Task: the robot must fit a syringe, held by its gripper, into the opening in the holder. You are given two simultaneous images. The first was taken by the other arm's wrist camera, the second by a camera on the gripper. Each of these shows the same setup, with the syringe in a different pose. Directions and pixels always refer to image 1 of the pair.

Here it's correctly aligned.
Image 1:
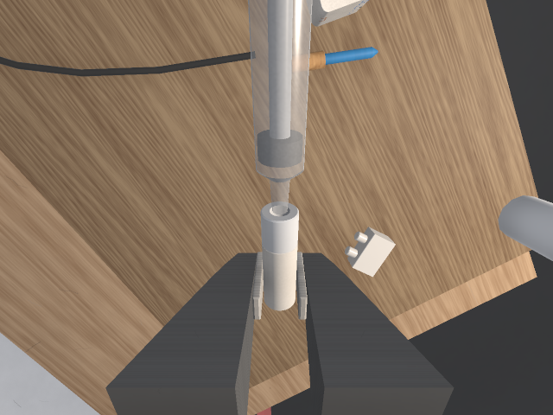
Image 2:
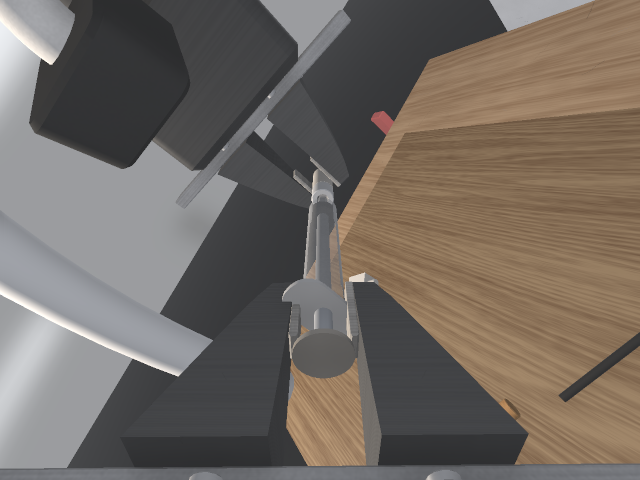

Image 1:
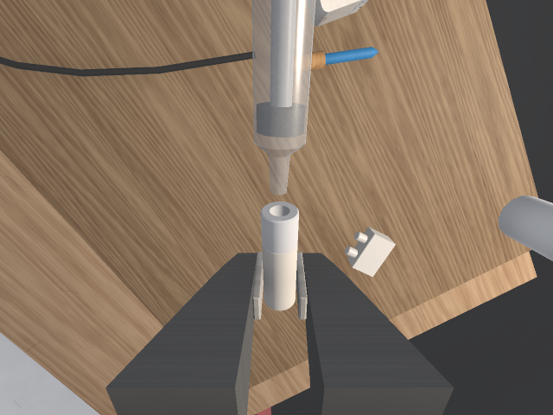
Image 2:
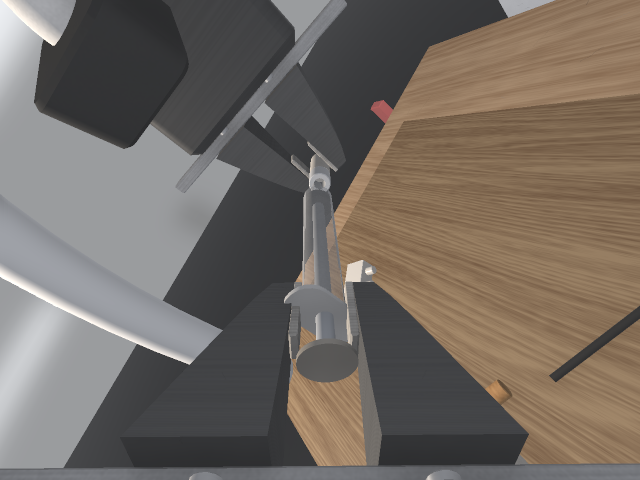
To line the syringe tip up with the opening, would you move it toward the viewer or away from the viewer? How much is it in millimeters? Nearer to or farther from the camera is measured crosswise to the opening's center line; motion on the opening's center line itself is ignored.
Away, 2 mm
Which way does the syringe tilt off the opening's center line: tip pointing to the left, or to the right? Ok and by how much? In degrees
Left, 2°
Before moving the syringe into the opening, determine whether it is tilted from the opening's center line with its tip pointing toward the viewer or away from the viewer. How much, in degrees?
Toward, 5°
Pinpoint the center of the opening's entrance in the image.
[279, 210]
